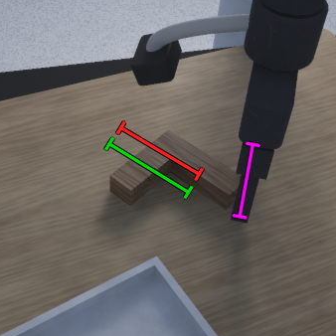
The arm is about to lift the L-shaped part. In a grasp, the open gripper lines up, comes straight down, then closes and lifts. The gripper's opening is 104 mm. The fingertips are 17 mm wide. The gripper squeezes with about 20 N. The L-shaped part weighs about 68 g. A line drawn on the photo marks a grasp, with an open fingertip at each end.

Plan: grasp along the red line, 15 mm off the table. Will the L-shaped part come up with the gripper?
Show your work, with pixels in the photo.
Open fingertips: [120, 127] and [198, 174]
Way in: a finger hits the L-shaped part at [204, 164].
Answer: No
